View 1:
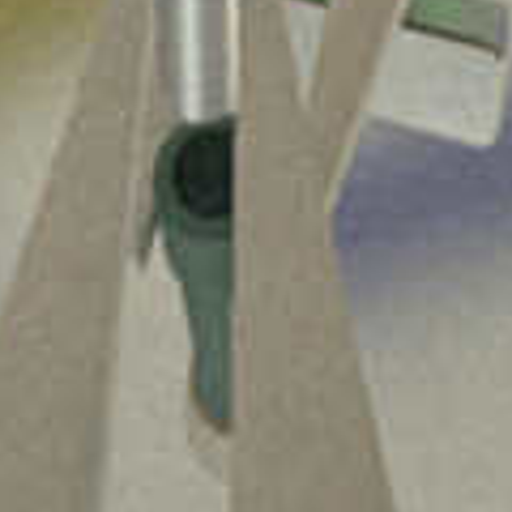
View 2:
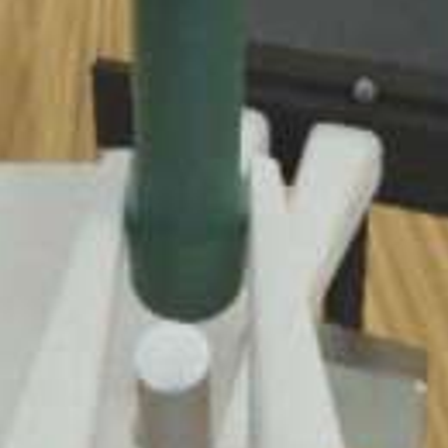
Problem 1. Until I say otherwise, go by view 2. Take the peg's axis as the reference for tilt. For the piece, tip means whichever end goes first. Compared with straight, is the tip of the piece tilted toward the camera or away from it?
The tip is tilted 6° away from the camera.
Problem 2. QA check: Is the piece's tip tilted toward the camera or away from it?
The tip is tilted 6° away from the camera.
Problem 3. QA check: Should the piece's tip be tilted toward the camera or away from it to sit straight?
The tip should be tilted 6° toward the camera.
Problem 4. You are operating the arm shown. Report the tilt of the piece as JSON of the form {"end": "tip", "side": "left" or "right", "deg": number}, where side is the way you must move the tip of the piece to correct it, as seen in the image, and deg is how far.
{"end": "tip", "side": "right", "deg": 2}
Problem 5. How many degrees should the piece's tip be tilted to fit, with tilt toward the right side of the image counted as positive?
2°
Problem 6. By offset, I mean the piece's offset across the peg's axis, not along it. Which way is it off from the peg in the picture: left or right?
Right
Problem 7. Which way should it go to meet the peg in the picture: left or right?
Left
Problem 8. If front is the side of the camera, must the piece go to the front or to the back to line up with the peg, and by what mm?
To the front, 2.1 mm.
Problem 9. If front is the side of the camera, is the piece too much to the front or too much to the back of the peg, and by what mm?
Too much to the back, 2.1 mm.
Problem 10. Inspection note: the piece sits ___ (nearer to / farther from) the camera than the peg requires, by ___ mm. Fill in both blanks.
Farther from, 2.1 mm
